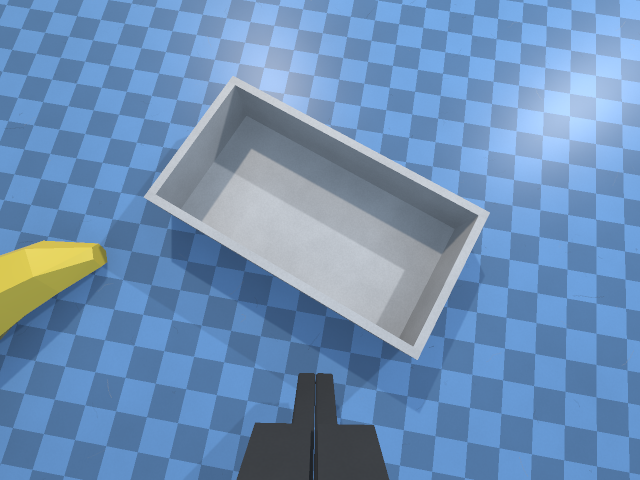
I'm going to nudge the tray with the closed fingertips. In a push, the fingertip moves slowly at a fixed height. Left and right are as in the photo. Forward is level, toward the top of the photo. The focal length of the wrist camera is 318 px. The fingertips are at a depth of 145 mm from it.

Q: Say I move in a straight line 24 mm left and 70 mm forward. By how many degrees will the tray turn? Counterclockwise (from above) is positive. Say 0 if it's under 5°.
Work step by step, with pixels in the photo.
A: The push goes from (315, 381) to (267, 231).
In the photo, it goes mostly up.
The center of mass is at (316, 216).
The push's line passes left of the center of mass.
Pushing up, left of the center of mass, turns it clockwise.
Answer: -16
